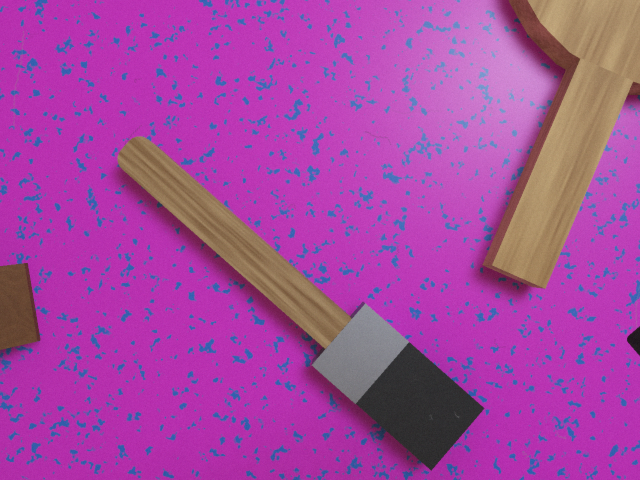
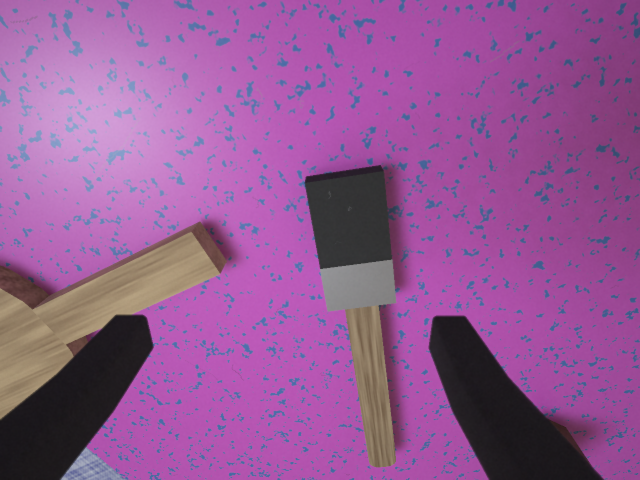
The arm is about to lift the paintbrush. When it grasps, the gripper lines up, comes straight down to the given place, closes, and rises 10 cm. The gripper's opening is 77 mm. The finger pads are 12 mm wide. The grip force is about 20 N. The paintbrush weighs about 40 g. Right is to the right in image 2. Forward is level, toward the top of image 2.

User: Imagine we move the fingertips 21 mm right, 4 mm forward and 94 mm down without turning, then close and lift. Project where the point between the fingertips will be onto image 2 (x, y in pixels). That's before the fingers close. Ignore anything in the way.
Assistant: [348, 205]

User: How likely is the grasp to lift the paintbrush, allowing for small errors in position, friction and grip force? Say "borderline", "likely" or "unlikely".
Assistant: likely
